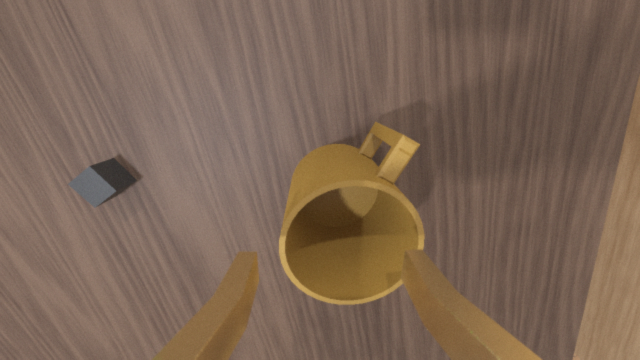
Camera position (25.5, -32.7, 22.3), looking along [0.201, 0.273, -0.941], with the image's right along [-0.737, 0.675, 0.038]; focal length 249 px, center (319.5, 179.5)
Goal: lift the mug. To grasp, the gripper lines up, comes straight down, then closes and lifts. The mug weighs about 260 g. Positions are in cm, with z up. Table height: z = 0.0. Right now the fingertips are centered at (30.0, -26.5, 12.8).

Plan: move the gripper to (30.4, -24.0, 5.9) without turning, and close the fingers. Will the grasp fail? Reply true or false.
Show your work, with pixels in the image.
Open fingertips: (297, 227) and (385, 226)
Their height above the table: 5.9 cm
Way in: a finger hits the mug at (280, 255).
Answer: true

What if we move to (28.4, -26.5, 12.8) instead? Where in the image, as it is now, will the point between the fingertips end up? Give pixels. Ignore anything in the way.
(356, 245)

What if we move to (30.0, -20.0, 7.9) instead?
(385, 273)

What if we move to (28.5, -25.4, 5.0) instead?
(347, 194)

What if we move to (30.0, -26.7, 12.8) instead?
(328, 262)

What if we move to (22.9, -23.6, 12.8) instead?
(497, 212)

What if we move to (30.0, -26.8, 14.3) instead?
(329, 284)

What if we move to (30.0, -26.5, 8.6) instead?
(325, 220)

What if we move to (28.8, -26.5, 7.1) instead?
(337, 198)
